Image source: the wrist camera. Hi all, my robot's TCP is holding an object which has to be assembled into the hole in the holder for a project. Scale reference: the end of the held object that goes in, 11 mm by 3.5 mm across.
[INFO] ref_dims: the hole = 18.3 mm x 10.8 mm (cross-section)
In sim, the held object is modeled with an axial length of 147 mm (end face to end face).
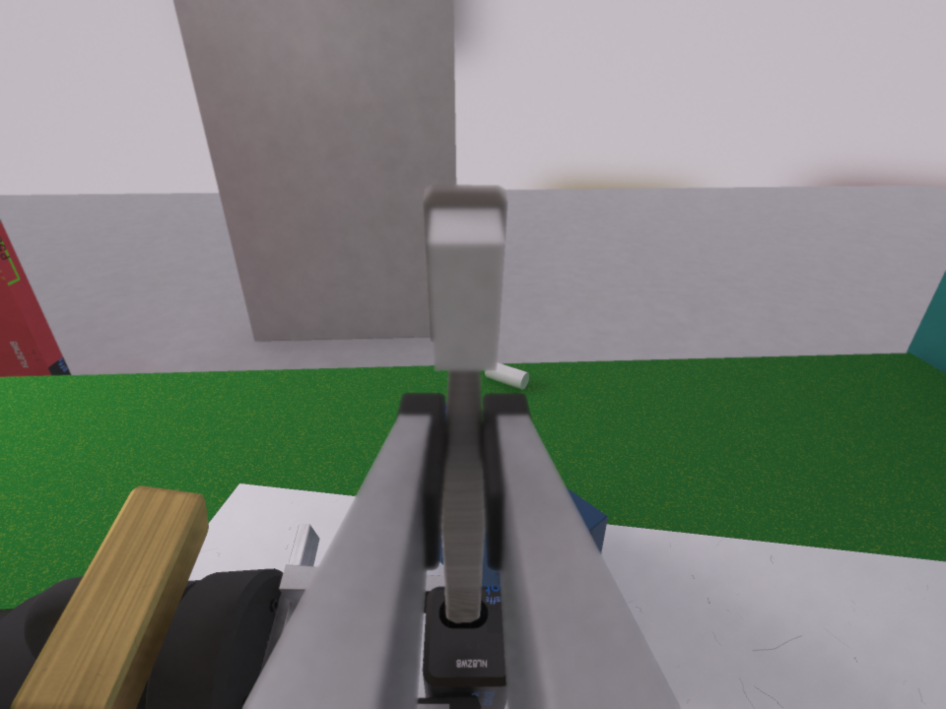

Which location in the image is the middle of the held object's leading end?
(463, 619)

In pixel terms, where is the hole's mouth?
(463, 612)

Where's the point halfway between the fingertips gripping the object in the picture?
(464, 424)

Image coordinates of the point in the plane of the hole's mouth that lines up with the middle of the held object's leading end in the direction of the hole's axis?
(462, 639)

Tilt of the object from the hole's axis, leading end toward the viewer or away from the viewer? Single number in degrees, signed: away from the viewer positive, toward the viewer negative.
-1

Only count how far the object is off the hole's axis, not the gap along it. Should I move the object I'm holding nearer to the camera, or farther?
I should move it farther.

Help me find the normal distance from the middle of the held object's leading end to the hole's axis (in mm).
9.1 mm
